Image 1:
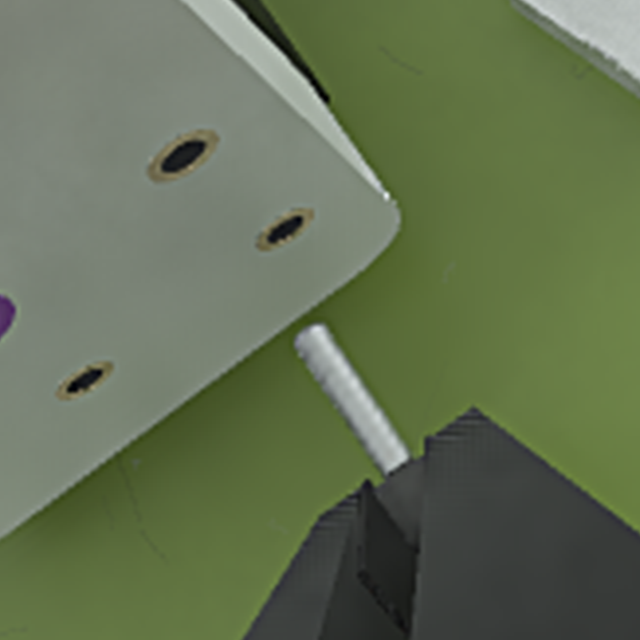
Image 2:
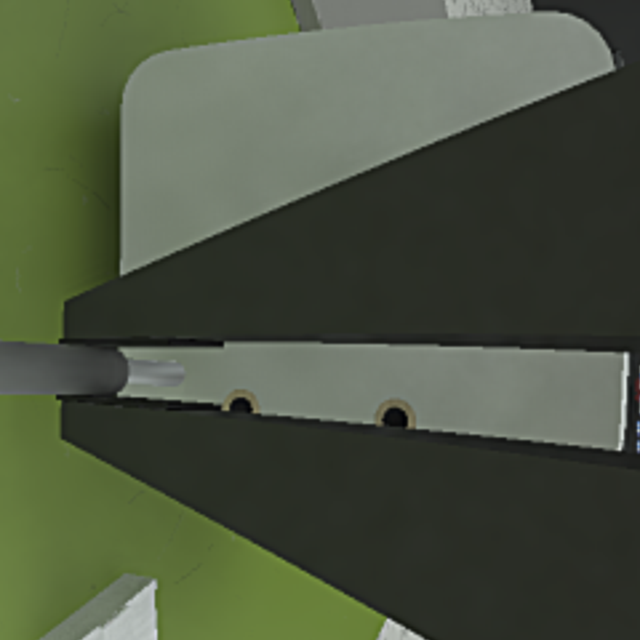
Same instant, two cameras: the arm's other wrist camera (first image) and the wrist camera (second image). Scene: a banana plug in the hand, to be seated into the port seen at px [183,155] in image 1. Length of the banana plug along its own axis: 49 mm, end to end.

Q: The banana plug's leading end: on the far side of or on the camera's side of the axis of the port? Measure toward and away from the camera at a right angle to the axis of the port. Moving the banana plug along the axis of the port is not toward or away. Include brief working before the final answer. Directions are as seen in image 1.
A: Image 1: tip at (306,331), port at (183,155)
Image 2: tip at (176,374), port at (395,421)
Let g be the gap along the axis, d the offset away from image 1's camera, and s the offset to the right in image 1
s ≈ 0.7 mm
In image 1 it looks 22.5 mm out along the axis: 0.89 g + 0.45 d = 22.5
In image 2 it looks 34.8 mm out along the axis: 0.26 g + 0.92 d + 0.29 s = 34.8
Solving: g = 7.3 mm, d = 35.5 mm
So: far side
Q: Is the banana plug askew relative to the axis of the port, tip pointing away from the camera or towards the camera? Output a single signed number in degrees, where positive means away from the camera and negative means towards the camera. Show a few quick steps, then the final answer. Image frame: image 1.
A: Tip at (306,331)
20 mm back along its center line: (413,487)
If it were straight, that would be at (408,487)
The difference has a component of 3.6 px away from the camera
At about 1.86 px/mm, that's 3.6 / 1.86 = 1.9 mm
Its back end leans asin(1.9 / 20) = 5° that way, so its tip points towards the camera
So: -5
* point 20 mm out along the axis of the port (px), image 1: (305,345)
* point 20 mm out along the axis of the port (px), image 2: (357,423)
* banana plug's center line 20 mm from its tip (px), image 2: (101,371)
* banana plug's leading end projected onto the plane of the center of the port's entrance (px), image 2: (196,375)
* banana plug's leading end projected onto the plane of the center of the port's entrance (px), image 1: (271,277)
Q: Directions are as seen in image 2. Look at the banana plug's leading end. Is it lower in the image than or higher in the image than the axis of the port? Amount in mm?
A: 7.0 mm higher
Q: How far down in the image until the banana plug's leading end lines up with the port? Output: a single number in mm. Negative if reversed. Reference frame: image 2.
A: 7.0
